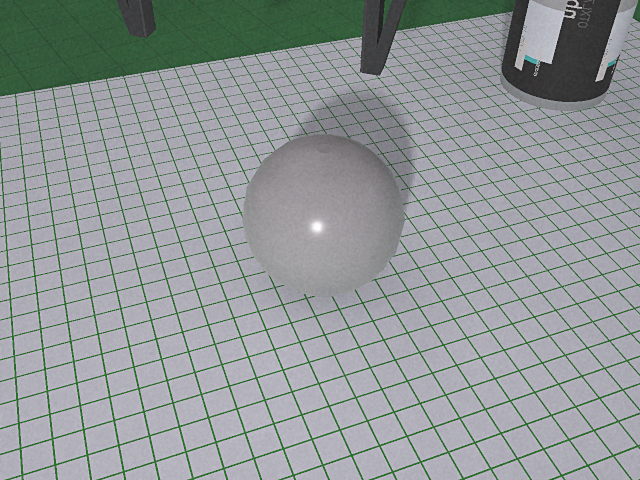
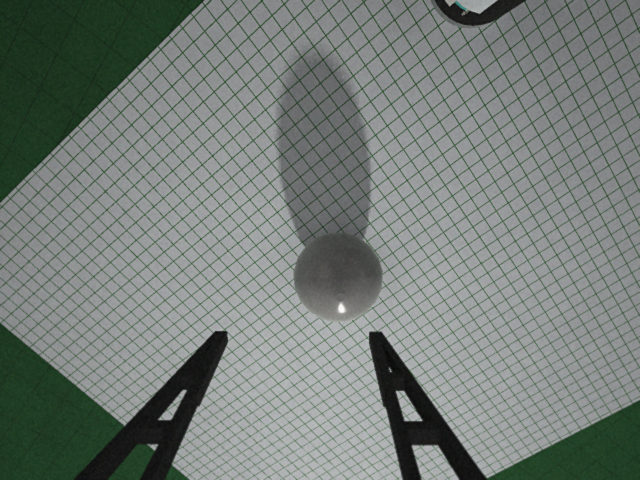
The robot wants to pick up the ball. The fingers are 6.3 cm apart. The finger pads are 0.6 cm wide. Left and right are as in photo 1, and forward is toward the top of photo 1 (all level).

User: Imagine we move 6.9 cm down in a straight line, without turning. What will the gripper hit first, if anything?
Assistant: The ball
